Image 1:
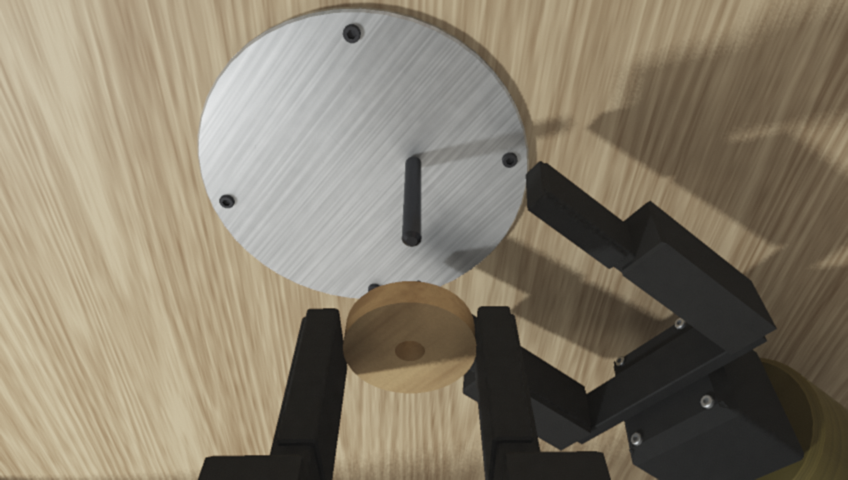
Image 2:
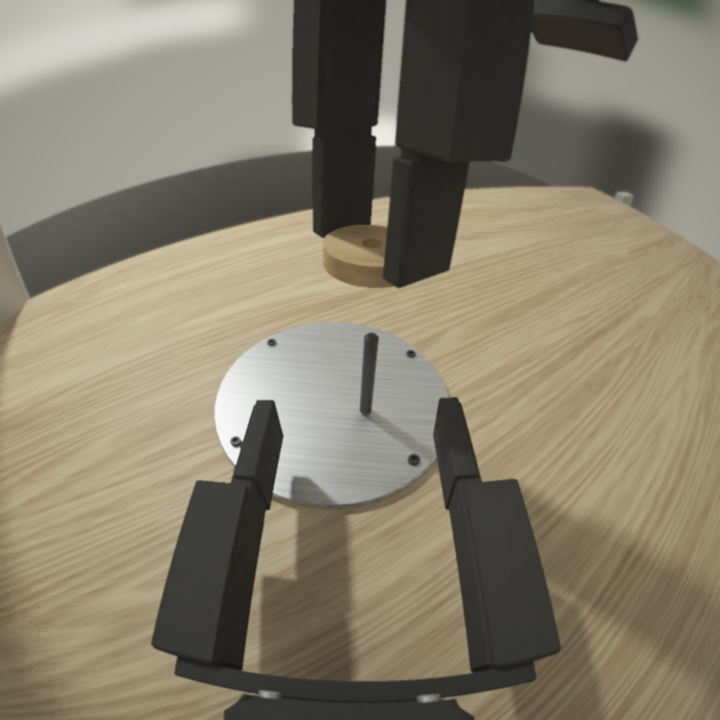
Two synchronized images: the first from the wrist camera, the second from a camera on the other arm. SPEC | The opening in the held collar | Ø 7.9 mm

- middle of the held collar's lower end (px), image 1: (410, 328)
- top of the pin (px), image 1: (411, 241)
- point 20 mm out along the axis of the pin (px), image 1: (410, 282)
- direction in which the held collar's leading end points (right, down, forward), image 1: [-0.01, -0.60, 0.80]
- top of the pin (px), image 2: (371, 334)
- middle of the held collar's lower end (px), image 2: (371, 263)
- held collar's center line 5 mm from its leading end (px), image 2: (371, 251)
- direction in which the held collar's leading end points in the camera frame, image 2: [-0.05, 0.73, 0.68]
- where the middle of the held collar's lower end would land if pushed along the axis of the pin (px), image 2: (366, 337)
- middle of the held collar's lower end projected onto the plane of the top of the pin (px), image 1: (412, 249)
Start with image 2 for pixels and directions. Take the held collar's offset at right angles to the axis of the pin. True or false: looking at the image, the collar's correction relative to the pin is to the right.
True
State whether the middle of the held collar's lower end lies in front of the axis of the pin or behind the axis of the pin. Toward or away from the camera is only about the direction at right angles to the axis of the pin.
in front
